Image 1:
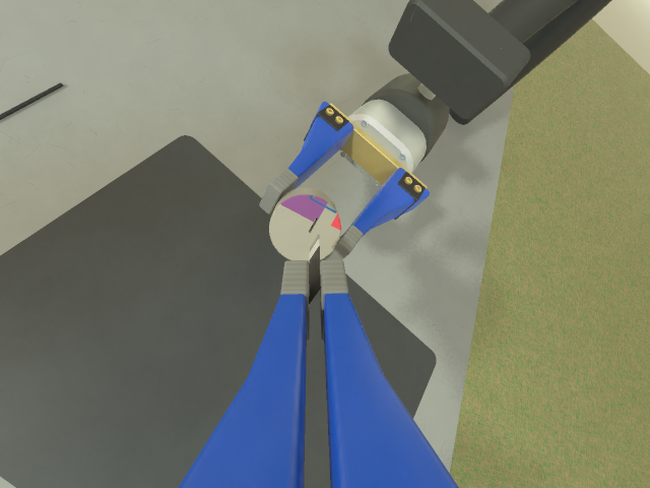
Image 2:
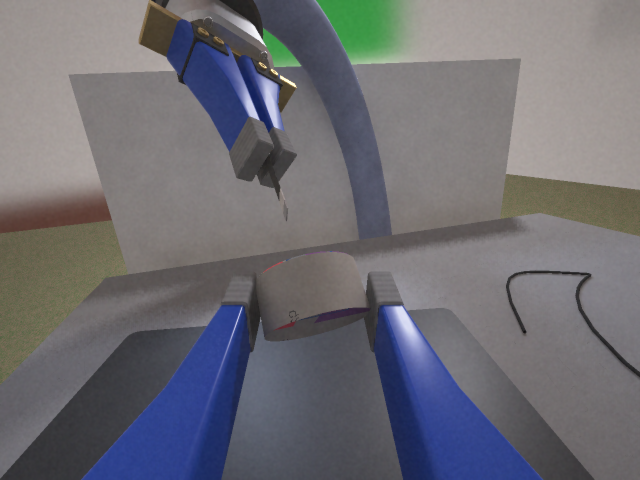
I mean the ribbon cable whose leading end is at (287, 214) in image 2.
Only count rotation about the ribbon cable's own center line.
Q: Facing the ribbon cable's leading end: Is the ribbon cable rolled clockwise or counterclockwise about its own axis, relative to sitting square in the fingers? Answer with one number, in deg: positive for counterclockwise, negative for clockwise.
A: 30

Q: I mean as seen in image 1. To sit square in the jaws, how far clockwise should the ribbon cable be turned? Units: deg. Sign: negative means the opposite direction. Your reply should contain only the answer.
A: -30
